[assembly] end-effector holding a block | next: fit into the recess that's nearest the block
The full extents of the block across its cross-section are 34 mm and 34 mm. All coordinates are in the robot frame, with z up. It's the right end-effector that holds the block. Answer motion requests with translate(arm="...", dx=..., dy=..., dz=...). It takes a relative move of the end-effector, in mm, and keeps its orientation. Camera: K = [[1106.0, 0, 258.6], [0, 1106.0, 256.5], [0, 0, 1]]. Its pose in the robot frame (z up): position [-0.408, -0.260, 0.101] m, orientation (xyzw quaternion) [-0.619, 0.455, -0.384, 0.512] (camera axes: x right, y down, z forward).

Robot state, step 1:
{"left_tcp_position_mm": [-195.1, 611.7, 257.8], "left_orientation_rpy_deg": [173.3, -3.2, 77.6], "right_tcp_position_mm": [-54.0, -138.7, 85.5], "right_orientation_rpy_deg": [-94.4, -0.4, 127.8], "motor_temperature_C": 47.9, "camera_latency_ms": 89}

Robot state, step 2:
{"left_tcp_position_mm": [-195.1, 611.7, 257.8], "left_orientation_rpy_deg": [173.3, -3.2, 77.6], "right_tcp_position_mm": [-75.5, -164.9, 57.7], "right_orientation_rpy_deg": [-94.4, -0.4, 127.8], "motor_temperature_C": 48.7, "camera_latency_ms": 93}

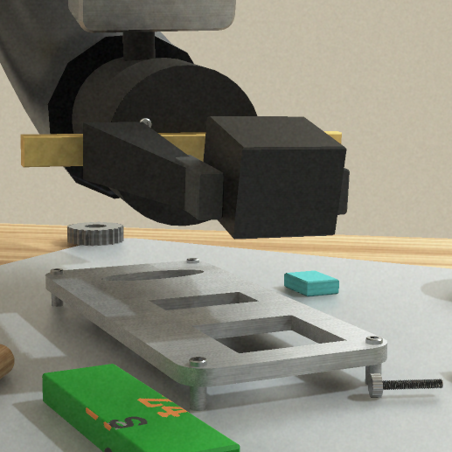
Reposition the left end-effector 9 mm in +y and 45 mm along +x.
translate(arm="left", dx=45.0, dy=9.0, dz=0.0)
